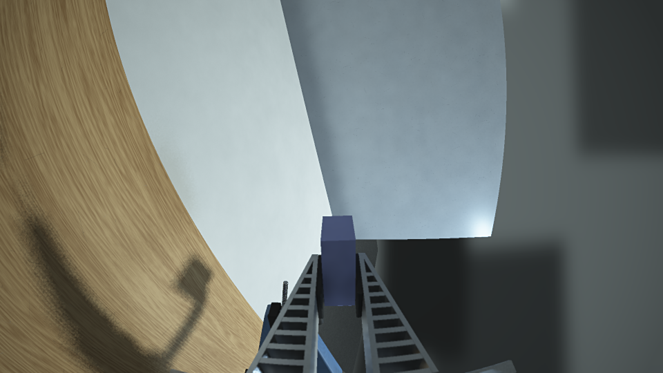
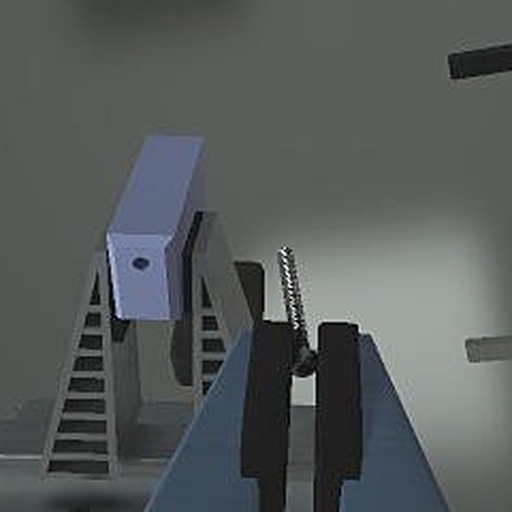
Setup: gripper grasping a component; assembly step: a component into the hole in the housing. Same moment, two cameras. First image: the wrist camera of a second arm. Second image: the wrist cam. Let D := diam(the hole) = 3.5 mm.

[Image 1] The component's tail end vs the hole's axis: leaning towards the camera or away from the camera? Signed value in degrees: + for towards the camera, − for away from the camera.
-2
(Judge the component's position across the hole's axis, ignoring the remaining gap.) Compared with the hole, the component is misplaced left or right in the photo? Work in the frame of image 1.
Left
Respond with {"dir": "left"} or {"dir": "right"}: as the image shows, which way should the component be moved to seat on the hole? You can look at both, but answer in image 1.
{"dir": "right"}
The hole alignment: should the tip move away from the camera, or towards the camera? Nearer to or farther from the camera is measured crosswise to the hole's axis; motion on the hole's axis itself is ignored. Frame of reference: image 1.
towards
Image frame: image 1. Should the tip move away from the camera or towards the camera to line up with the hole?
towards
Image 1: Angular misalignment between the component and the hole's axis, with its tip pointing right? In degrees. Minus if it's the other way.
10
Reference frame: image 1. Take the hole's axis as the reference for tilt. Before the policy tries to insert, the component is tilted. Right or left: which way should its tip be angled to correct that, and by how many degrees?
Left, 10 degrees
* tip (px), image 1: (285, 282)
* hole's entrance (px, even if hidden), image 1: (338, 285)
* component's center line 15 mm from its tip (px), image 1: (284, 301)
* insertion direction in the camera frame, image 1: [-0.03, -0.95, -0.30]
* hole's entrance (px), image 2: (141, 264)
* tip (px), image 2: (284, 252)
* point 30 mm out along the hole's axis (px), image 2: (95, 401)
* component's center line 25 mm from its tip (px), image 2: (303, 365)
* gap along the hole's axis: 4.8 mm
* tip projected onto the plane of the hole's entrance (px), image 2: (286, 234)
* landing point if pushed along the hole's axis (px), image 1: (284, 275)
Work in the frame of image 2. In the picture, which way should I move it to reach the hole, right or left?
left
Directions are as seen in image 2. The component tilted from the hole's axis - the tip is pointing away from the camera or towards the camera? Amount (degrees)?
away, 2°
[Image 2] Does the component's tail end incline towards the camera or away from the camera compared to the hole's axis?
towards
